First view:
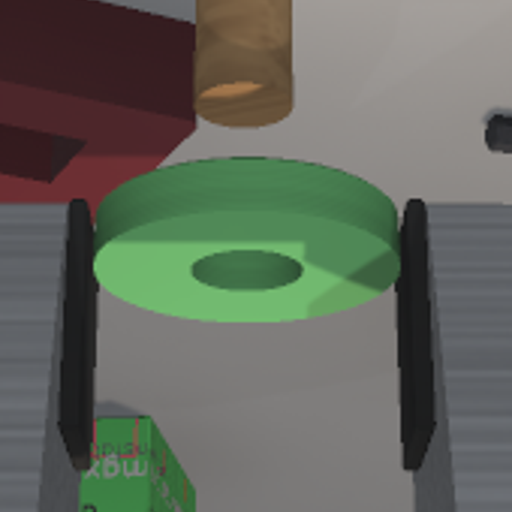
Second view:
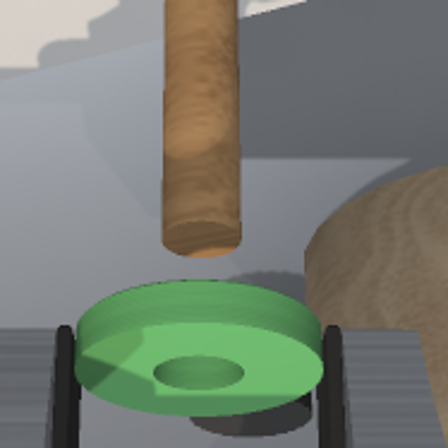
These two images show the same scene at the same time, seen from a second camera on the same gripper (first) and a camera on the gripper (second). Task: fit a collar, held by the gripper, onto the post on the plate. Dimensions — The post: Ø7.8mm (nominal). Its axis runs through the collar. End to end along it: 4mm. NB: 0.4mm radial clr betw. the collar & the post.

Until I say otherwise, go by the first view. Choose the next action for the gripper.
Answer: It's lined up and straight, so push it straight on.
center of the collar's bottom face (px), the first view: [246, 219]
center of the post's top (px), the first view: [243, 106]
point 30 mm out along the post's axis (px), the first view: [243, 483]
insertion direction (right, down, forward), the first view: [0.00, -0.91, 0.42]
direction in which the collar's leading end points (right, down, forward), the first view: [0.00, -0.91, 0.42]
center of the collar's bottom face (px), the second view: [198, 331]
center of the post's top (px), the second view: [201, 240]
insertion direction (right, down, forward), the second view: [0.00, -0.90, 0.43]
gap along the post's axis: 9.7 mm
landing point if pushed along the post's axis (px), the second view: [198, 240]
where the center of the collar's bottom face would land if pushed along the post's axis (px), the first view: [246, 106]
